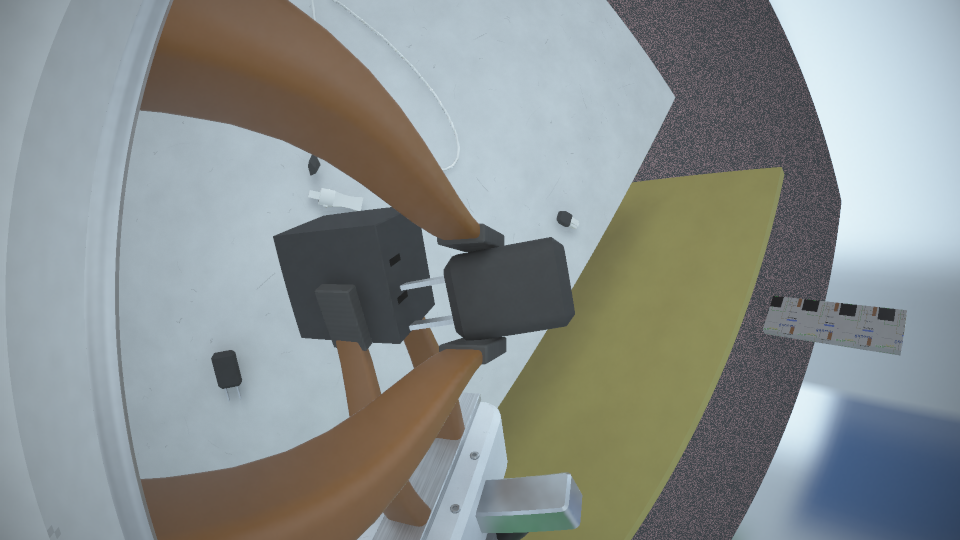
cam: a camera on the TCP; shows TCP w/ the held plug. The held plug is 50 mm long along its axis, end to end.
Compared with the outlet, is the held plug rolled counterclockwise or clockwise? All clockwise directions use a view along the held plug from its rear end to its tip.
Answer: clockwise
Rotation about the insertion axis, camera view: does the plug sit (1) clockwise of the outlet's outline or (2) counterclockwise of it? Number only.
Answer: 1
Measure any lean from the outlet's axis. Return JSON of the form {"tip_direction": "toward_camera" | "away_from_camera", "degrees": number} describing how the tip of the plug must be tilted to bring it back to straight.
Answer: {"tip_direction": "away_from_camera", "degrees": 7}
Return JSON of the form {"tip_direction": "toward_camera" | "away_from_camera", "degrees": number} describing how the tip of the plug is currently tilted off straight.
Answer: {"tip_direction": "toward_camera", "degrees": 7}
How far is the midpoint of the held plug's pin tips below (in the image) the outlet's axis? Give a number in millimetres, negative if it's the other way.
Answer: 8.7
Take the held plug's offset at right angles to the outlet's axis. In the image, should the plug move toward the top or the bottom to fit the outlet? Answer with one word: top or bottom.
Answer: top
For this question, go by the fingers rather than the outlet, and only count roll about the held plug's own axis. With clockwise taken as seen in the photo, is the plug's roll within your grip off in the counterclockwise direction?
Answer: Yes
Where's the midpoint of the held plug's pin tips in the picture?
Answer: (407, 306)
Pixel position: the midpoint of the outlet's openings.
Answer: (398, 278)
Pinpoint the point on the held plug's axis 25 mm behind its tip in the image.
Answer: (484, 293)
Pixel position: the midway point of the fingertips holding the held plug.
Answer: (485, 293)
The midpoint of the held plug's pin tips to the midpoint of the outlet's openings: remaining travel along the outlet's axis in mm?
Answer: 3.4 mm
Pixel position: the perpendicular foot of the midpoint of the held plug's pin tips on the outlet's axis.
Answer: (408, 278)
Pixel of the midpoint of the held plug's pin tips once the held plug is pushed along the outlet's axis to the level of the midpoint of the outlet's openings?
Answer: (397, 306)
